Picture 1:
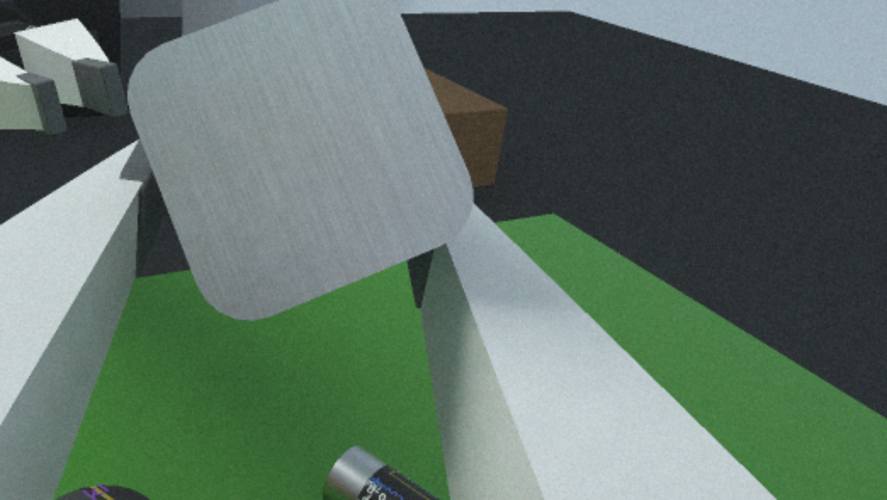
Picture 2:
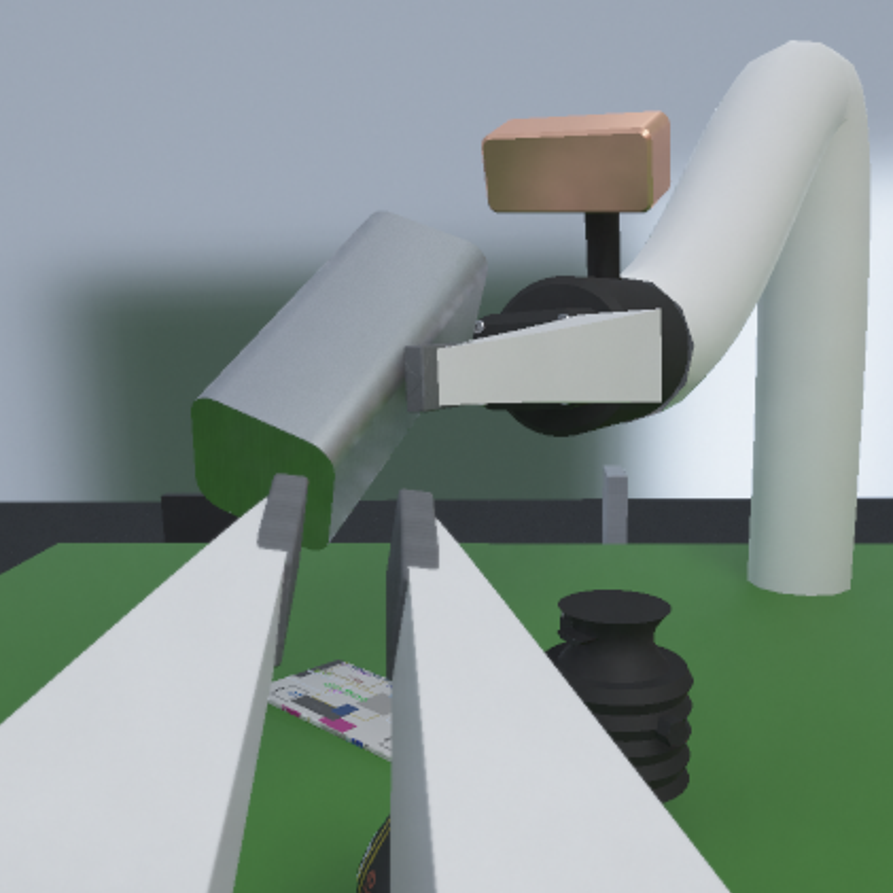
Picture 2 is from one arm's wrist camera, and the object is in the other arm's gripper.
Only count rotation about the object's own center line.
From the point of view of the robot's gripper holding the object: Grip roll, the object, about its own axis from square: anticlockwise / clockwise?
anticlockwise

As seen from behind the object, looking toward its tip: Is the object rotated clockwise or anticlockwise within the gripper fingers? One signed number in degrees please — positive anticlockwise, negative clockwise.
29

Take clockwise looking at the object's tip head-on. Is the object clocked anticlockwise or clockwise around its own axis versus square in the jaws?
clockwise

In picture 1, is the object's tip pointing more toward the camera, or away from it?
away
